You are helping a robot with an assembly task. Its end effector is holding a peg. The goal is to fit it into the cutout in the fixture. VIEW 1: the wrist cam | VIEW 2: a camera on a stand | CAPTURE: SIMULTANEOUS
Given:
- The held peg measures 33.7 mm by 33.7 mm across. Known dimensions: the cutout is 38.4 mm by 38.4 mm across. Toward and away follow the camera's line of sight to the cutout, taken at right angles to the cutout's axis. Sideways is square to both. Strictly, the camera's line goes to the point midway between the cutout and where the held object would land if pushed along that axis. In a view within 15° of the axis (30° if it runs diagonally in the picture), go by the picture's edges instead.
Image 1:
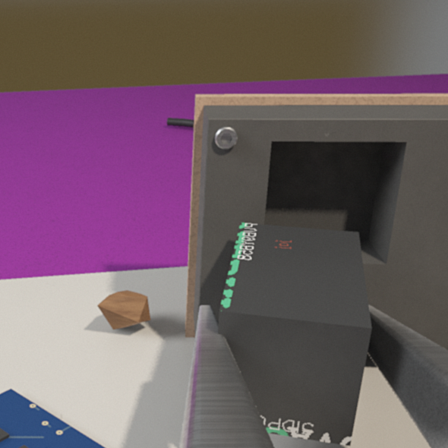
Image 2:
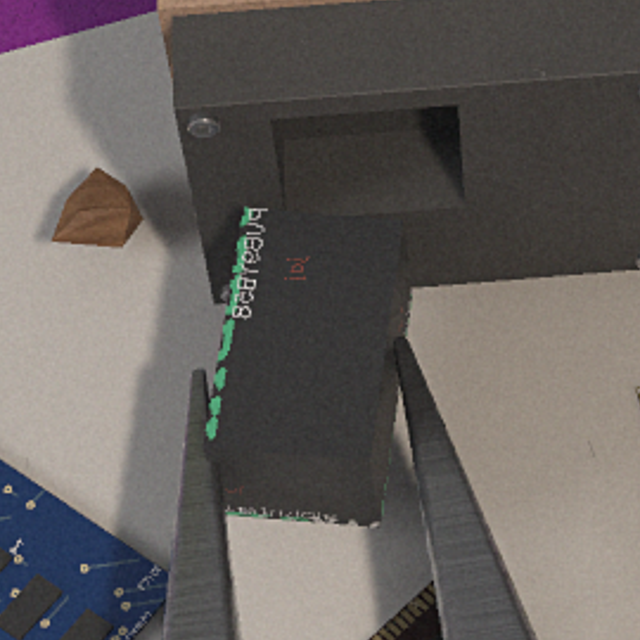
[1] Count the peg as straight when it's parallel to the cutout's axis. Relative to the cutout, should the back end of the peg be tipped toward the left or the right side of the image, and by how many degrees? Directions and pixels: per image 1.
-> Toward the right side, 10.9 degrees
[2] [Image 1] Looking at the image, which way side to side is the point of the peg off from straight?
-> Right
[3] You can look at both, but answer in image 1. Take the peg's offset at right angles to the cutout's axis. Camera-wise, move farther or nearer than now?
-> Nearer
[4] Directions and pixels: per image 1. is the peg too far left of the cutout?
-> yes
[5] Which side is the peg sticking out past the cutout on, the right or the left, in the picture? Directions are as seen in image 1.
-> left
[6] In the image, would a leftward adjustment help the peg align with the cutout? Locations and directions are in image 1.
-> No
